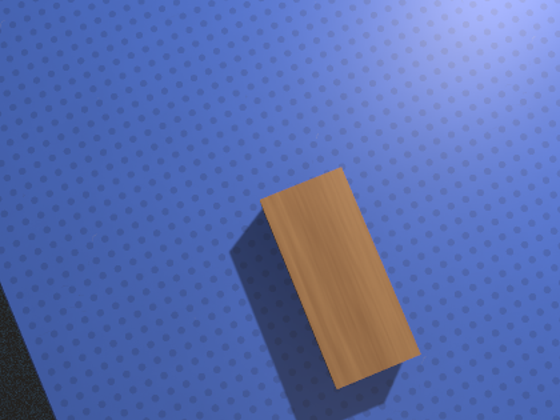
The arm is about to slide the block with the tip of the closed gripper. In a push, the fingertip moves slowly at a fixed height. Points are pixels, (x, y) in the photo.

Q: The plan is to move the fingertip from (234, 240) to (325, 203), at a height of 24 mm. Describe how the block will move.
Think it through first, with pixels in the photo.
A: In the photo, it goes mostly right.
The center of mass is at (336, 277).
The push's line passes above the center of mass.
Pushing right, above the center of mass, turns it clockwise.
Answer: It slides, and turns clockwise by about 30° (seen from above).
